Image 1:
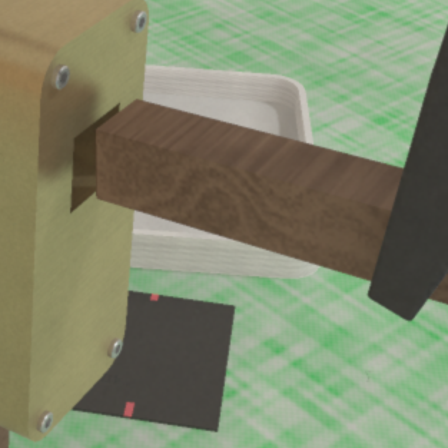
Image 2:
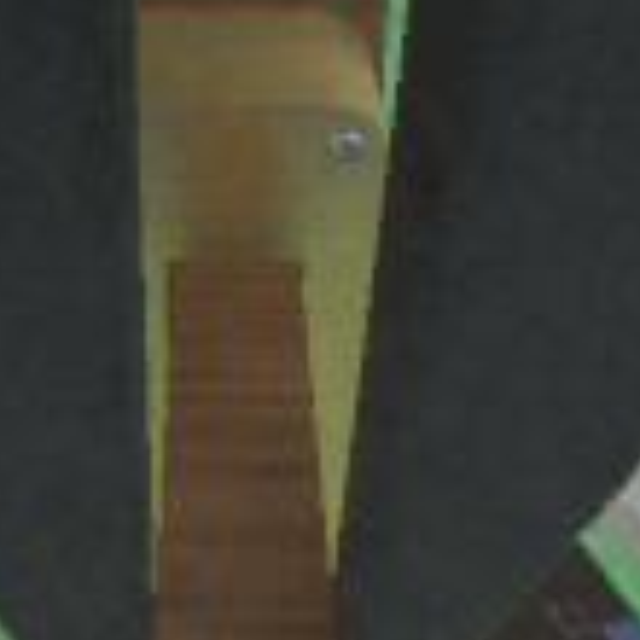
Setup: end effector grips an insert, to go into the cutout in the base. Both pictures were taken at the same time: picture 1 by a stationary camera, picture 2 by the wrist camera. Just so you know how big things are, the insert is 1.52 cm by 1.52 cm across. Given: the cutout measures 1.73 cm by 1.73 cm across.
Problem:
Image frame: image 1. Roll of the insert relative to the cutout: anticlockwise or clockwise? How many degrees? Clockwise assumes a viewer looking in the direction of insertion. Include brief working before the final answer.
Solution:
Across its tip, its midline runs from (114, 115) to (114, 179)
Matched to the cutout, that would run from (114, 115) to (114, 178)
So it's rolled about 1° clockwise
Answer: Clockwise, 1°

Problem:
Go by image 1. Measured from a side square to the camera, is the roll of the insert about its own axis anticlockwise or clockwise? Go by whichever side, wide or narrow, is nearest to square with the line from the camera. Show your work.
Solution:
Across its tip, its midline runs from (114, 115) to (114, 179)
Square to the camera, that would run from (124, 112) to (104, 182)
So it's rolled about 32° anticlockwise
Answer: Anticlockwise

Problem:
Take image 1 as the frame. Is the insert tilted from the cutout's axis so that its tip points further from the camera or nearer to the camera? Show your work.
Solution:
Tip at (114, 147)
50 mm back along its center line: (352, 214)
If it were straight, that would be at (351, 232)
The difference has a component of 3.4 px nearer to the camera
At about 1.37 px/mm, that's 3.4 / 1.37 = 2.5 mm
Its tail end leans asin(2.5 / 50) = 3° that way, so its tip points further from the camera
Answer: Further

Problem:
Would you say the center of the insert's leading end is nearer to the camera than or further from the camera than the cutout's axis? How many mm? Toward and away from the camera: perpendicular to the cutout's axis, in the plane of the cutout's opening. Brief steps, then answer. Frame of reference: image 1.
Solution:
Image 1: tip at (114, 147), cutout at (95, 157)
Image 2: tip at (235, 311), cutout at (234, 318)
Let g be the gap along the axis, d the offset away from image 1's camera, and s the offset downward in image 1
s ≈ -3.1 mm
In image 1 it looks 2.9 mm out along the axis: 0.91 g + 0.42 d = 2.9
In image 2 it looks 0.2 mm across the axis (right is positive): 0.8 d - 0.6 s = 0.2
Solving: g = 4.1 mm, d = -2.1 mm
Answer: Nearer, 2.1 mm

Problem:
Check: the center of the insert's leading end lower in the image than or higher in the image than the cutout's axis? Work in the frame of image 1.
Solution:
Higher

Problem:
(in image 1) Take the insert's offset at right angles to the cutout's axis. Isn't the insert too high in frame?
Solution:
Yes
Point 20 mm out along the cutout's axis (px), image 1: (183, 189)
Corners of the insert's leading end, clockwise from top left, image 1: (95, 130), (132, 101), (132, 164), (95, 194)
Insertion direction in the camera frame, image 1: [-0.87, -0.28, 0.41]
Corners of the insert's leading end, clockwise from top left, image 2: (178, 261), (294, 263), (290, 360), (178, 359)
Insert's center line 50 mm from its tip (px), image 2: (240, 560)
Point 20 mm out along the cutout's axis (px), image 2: (236, 411)
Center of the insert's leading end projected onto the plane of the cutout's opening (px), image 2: (235, 294)
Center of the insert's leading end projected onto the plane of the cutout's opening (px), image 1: (96, 141)

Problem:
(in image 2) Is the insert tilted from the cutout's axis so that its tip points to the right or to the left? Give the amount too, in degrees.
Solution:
0°
